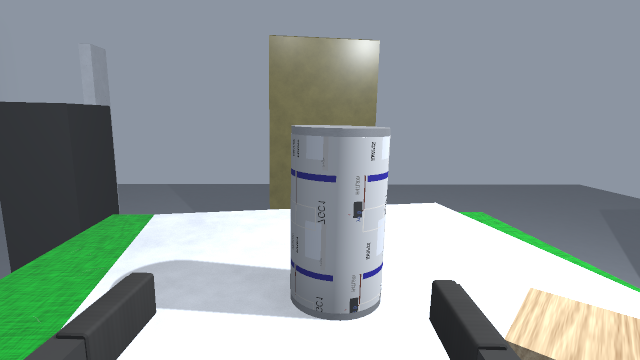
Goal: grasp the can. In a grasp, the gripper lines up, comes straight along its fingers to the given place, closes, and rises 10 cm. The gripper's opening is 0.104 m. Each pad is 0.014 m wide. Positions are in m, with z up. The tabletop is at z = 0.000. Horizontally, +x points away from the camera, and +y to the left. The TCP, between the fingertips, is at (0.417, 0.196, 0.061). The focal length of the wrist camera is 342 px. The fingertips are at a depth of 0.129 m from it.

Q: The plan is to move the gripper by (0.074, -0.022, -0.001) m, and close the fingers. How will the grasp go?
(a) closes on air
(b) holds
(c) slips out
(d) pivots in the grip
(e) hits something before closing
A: a

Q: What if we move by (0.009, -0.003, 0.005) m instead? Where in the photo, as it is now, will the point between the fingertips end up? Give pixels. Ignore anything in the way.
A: (302, 274)

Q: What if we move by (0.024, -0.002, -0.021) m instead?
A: (301, 311)
